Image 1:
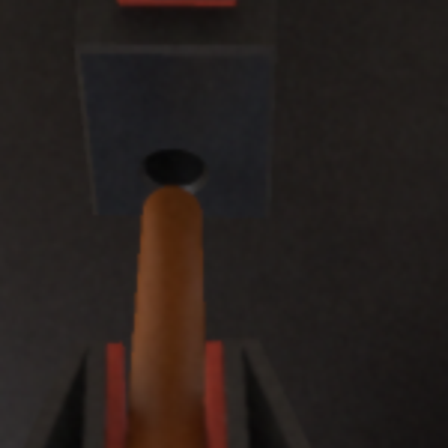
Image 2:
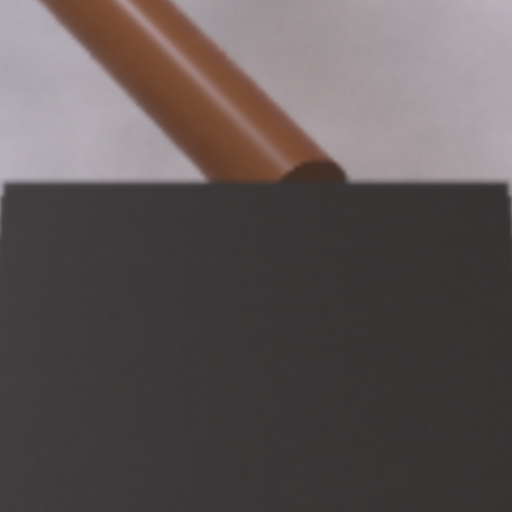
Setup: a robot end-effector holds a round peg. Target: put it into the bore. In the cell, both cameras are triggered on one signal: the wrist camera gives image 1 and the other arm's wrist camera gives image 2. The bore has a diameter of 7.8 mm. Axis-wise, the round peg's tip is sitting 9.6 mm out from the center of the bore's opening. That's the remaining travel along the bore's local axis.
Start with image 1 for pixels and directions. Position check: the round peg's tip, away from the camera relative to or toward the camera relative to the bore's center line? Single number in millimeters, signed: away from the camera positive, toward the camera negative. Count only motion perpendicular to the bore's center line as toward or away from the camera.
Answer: -3.0
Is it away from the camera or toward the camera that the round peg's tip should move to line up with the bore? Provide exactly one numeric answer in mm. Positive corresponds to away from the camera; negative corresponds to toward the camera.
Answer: +3.0
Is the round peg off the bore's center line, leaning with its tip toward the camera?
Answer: no
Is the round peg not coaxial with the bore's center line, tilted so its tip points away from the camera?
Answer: yes
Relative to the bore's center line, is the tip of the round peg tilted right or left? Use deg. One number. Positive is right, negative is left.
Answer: -1
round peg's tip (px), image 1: (171, 214)
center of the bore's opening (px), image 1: (173, 173)
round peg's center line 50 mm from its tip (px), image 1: (168, 373)
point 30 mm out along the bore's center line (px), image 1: (162, 358)
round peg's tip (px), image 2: (303, 204)
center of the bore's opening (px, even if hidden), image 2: (349, 298)
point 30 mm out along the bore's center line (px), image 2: (338, 17)
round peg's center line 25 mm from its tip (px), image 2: (129, 26)
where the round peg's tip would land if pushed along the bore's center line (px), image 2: (305, 302)
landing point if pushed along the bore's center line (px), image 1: (175, 158)
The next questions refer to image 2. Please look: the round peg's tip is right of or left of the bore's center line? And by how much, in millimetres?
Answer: left, 3.0 mm
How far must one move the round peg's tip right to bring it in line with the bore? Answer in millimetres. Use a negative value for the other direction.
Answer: +3.0
